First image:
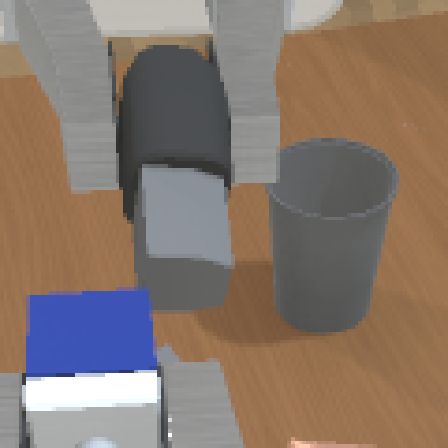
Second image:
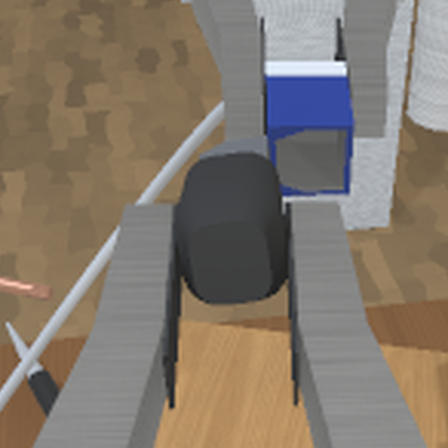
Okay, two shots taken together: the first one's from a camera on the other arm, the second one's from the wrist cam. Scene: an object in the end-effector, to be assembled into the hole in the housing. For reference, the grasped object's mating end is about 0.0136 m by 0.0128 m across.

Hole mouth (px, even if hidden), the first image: (93, 340)
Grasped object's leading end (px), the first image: (185, 286)
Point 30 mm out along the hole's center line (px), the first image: (89, 227)
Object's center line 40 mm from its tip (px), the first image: (168, 87)
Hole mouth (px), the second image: (310, 161)
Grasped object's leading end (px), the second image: (238, 174)
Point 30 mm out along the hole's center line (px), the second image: (318, 264)
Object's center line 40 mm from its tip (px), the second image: (231, 257)
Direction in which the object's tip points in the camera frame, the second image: [-0.05, -0.42, 0.91]
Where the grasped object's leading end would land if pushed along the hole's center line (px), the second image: (238, 150)
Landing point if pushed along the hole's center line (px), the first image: (190, 318)

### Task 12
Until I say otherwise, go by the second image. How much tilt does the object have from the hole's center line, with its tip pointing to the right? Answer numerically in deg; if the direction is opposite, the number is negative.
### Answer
0

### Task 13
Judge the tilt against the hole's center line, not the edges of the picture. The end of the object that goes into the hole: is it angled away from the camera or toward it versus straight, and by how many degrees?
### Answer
Away from the camera, 19°

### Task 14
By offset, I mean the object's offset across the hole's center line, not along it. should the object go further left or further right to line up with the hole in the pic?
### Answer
further right

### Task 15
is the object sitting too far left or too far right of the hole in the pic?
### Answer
too far left

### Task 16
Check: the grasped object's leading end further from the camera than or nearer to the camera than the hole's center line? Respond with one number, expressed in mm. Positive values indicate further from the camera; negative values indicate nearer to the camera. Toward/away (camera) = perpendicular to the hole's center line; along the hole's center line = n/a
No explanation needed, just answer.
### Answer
-3.3

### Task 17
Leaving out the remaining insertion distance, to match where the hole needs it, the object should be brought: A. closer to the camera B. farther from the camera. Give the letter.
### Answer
B

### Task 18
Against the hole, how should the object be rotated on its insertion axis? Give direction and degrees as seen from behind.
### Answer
Clockwise 7°

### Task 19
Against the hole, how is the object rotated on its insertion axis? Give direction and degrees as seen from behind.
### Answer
Anticlockwise 7°

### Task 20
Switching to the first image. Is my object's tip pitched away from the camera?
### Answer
Yes.

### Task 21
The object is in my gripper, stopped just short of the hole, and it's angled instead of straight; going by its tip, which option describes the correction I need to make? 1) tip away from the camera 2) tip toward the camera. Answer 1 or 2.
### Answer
2
